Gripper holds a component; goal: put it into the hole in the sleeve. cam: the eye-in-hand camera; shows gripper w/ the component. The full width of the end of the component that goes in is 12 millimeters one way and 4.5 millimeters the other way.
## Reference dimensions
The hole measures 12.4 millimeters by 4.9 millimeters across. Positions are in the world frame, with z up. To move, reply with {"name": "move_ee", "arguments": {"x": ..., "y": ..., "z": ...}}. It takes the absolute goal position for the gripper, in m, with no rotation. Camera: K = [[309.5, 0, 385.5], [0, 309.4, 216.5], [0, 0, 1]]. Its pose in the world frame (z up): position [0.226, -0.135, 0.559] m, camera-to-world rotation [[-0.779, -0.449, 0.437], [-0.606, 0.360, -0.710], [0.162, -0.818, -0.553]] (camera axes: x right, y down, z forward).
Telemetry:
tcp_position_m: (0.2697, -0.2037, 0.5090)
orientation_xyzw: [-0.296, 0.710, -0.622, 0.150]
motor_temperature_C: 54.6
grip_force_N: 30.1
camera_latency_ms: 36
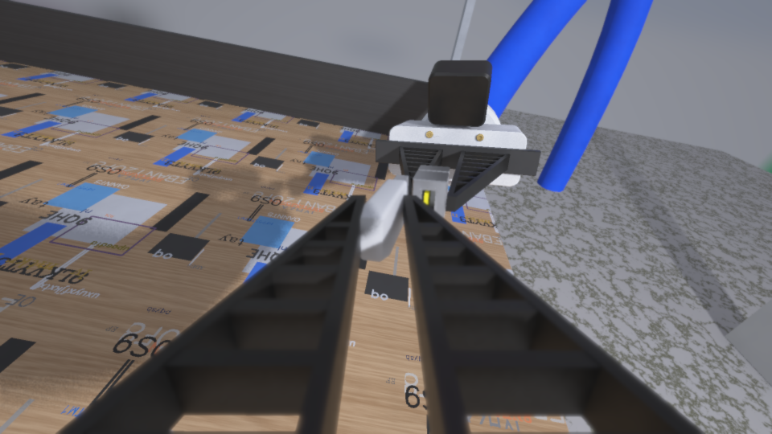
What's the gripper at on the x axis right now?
0.2697 m
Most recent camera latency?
36 ms
